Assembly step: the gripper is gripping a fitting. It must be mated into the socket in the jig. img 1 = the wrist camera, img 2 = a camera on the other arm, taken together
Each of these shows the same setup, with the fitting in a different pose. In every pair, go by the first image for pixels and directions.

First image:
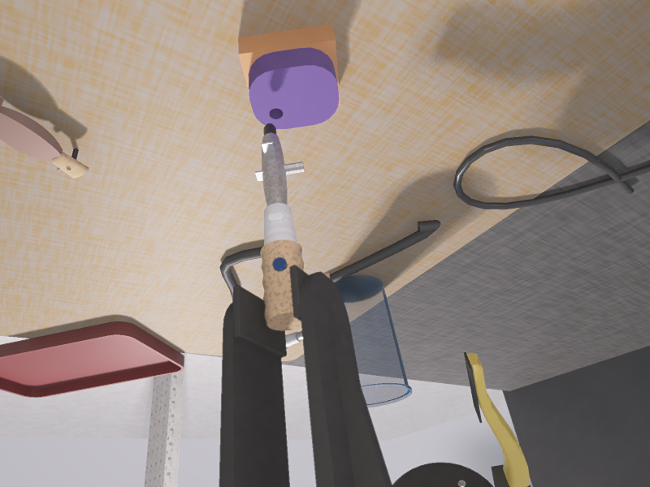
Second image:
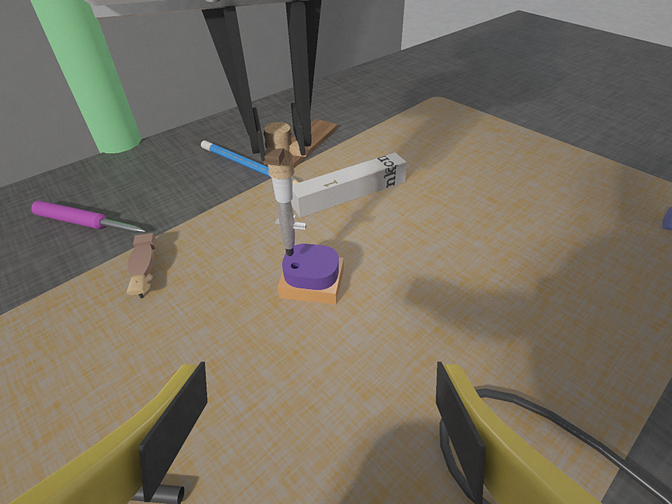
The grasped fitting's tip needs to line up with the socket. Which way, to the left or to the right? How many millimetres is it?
Right, 2.8 mm
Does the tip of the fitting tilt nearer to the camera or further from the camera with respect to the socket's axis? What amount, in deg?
Further, 1°

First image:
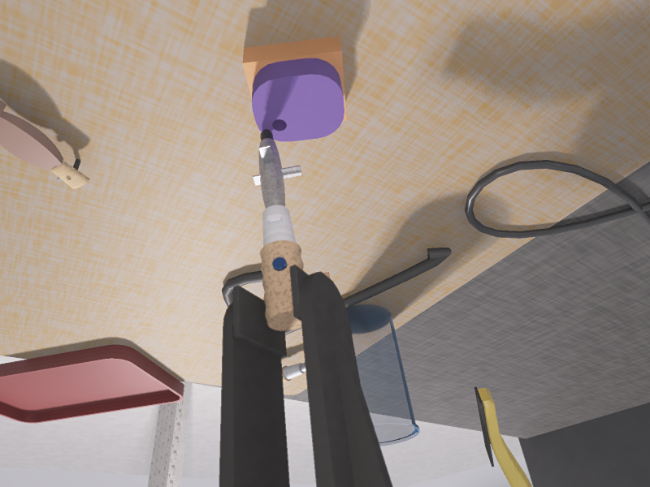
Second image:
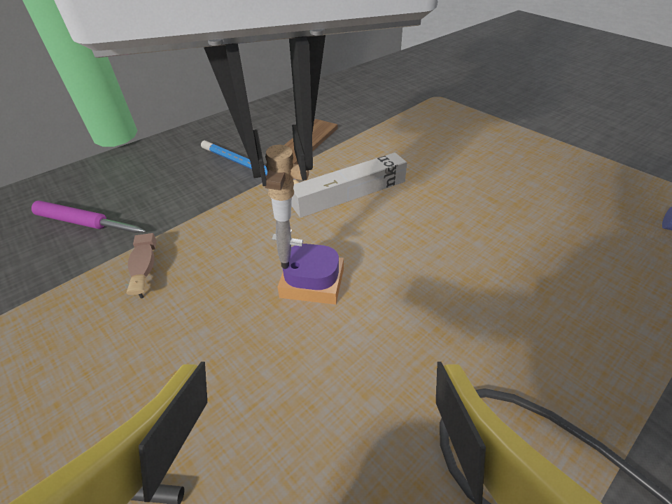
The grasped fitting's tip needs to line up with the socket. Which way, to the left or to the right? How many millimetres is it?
Right, 5.0 mm
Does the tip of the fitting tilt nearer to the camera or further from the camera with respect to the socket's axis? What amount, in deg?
Nearer, 1°

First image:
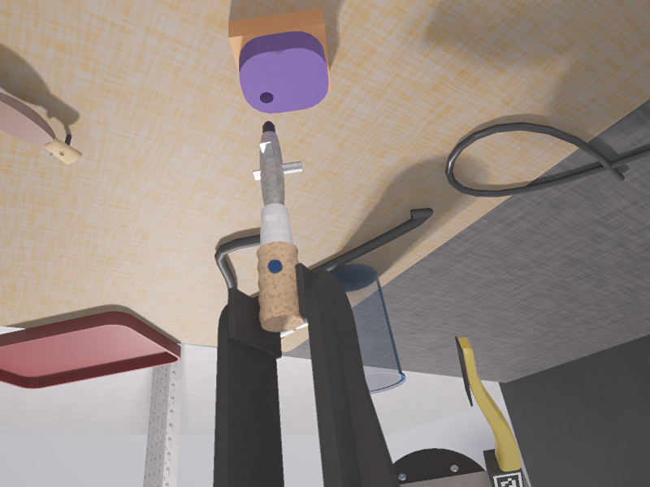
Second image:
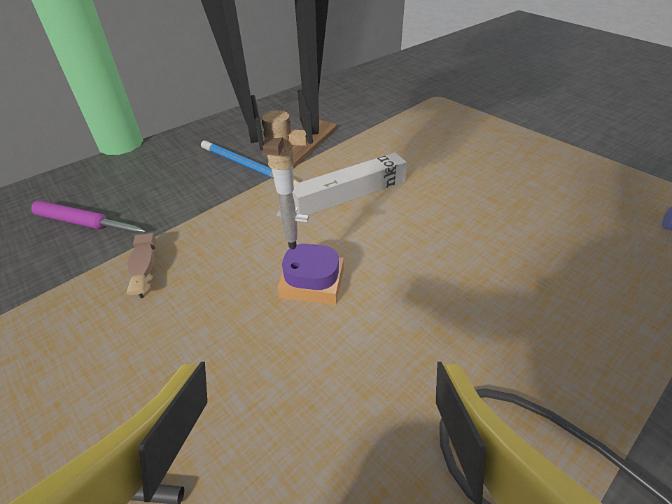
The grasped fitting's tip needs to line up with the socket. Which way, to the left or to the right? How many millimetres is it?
0.0 mm
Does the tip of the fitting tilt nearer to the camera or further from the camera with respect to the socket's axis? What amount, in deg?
0°

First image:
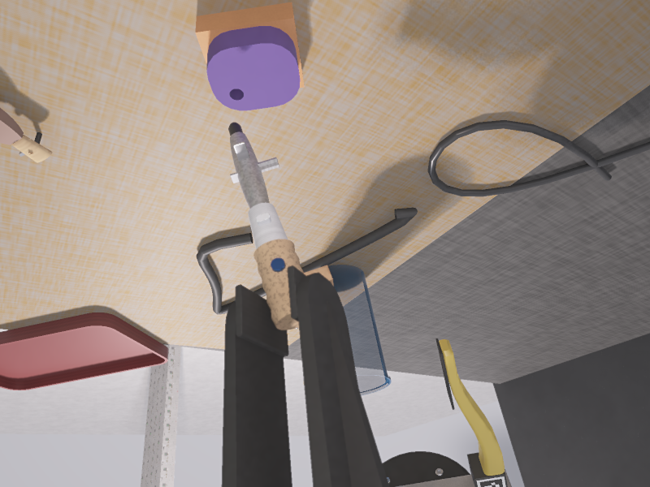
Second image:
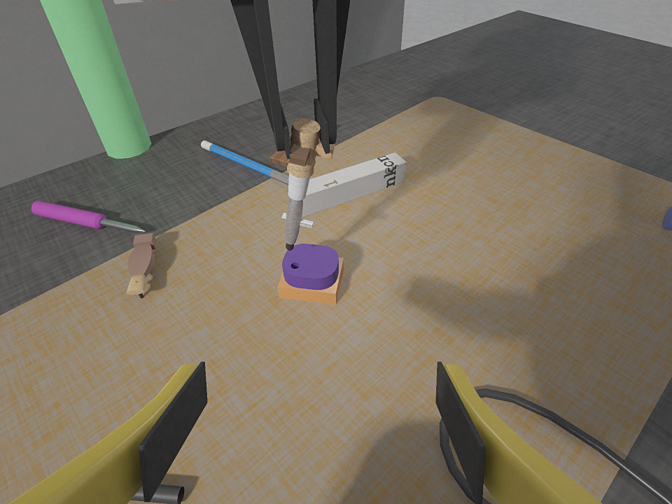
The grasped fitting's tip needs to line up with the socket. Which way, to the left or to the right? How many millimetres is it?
Right, 1.2 mm

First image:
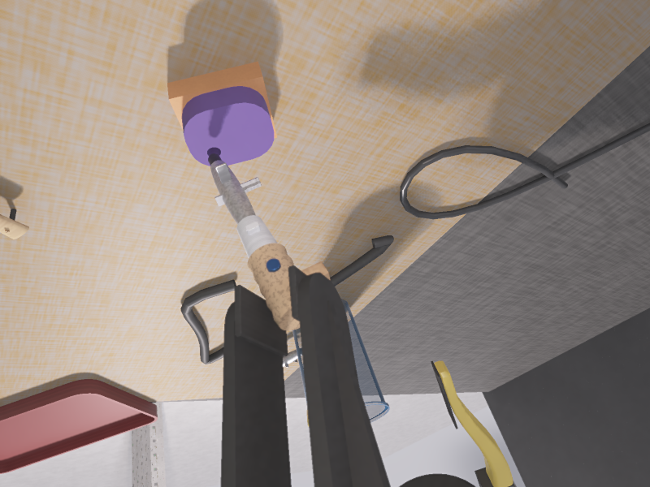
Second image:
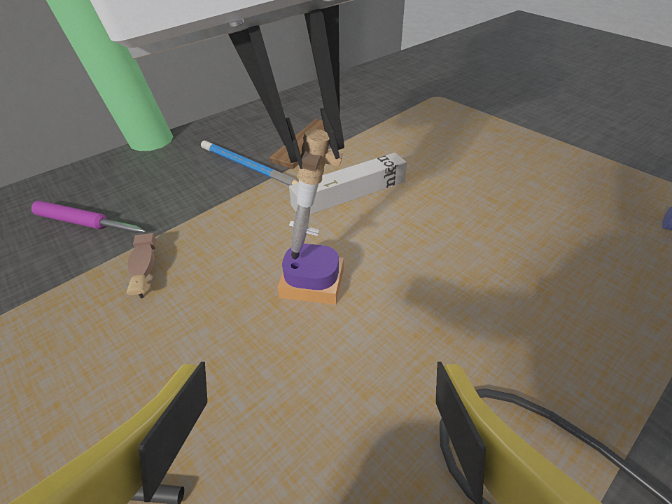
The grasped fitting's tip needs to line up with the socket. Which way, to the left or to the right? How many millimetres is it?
Right, 0.7 mm
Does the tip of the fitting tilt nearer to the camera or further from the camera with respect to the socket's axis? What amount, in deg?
Further, 6°

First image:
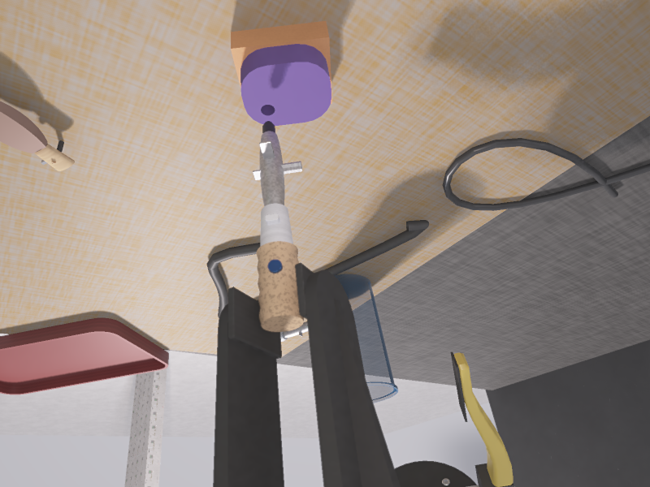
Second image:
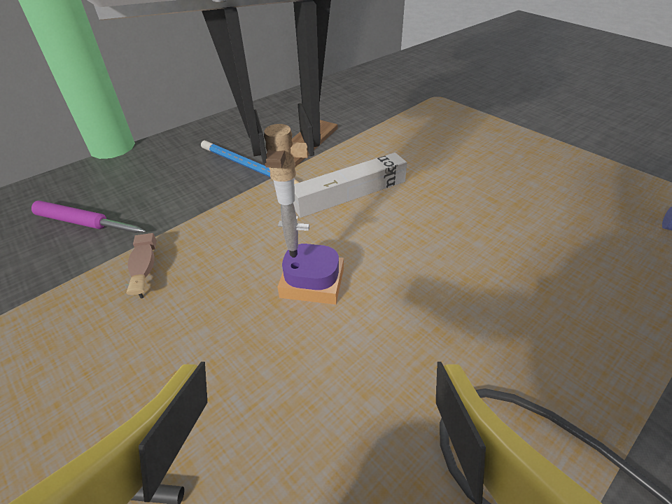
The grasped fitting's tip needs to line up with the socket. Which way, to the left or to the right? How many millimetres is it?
Right, 0.1 mm
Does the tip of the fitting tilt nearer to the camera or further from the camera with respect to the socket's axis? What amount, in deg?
0°
